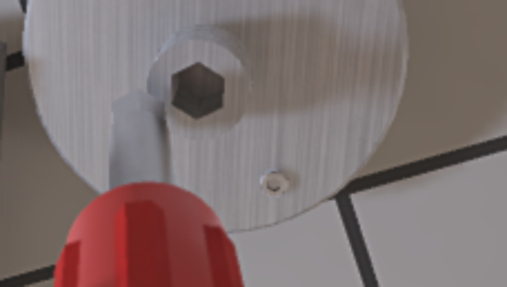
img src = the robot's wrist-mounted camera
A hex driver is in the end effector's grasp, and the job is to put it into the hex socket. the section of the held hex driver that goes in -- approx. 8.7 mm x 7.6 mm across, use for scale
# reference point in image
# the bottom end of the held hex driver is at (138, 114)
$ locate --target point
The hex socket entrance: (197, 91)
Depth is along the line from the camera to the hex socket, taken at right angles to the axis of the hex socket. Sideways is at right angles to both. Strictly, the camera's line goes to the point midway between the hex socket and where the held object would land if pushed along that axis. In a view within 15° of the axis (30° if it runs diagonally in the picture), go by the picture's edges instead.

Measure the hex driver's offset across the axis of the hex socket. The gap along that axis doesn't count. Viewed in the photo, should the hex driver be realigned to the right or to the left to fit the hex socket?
Right

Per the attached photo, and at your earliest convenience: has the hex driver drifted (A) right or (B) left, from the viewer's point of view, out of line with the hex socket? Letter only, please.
B

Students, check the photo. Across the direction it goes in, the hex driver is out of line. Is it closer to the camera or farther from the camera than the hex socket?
Farther

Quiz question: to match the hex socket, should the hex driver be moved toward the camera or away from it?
Toward it

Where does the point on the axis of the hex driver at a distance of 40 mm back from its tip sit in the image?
(145, 233)

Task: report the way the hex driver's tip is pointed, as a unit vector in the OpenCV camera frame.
[-0.02, -0.45, 0.89]

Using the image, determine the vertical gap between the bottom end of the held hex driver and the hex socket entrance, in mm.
4 mm

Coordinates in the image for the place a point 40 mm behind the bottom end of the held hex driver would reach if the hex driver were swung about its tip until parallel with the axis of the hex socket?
(86, 225)

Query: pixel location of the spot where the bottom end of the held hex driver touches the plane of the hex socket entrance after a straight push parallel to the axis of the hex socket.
(141, 107)

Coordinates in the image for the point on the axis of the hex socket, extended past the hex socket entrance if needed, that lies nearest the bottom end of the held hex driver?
(195, 98)
